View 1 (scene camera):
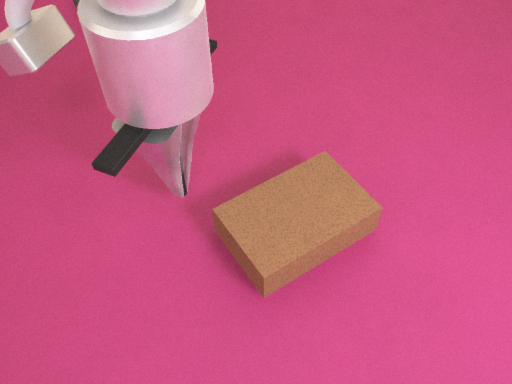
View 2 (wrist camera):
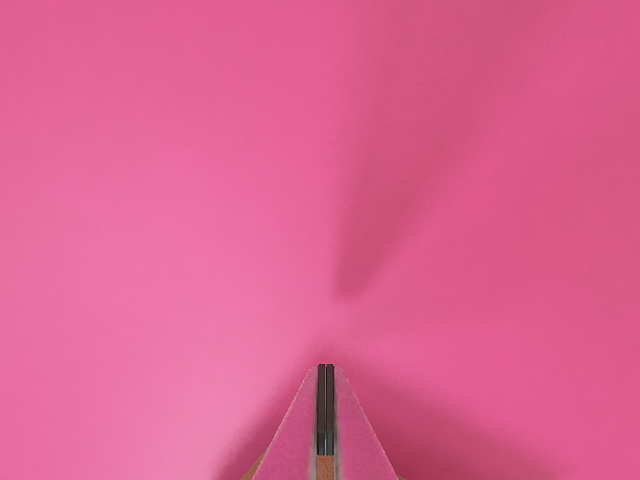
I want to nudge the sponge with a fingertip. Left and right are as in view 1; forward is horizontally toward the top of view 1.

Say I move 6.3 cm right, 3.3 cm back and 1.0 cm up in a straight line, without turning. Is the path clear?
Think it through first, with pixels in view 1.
Path of the gripper's tip: (181, 193) to (267, 221)
Height above the table: 1.4 cm to 2.4 cm
After 3.3 cm, a finger hits the sponge at (219, 205).
Answer: No.
